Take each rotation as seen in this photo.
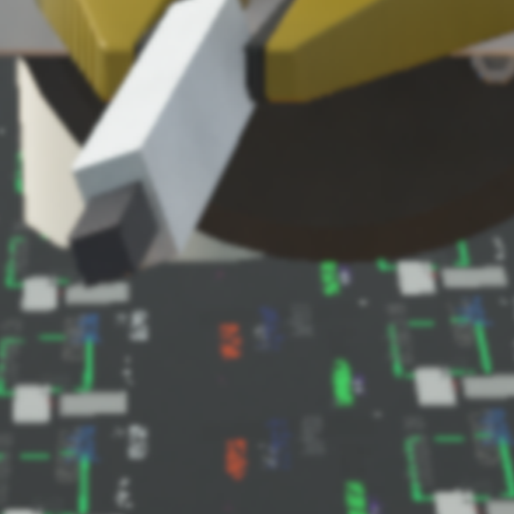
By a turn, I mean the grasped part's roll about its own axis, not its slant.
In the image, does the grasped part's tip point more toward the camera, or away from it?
toward
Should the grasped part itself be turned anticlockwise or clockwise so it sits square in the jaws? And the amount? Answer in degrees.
clockwise, 18 degrees
